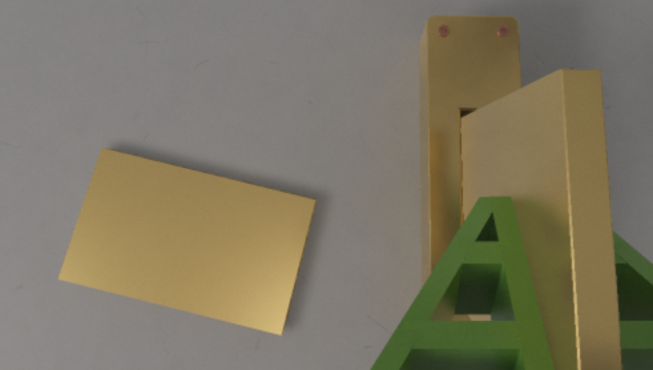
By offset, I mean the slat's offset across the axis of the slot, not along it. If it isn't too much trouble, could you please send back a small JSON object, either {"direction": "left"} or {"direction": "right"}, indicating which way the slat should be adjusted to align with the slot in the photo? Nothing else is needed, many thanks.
{"direction": "right"}
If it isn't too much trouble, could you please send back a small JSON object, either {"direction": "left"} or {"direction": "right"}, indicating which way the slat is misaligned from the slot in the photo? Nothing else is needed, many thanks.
{"direction": "left"}
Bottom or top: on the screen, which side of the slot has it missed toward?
bottom
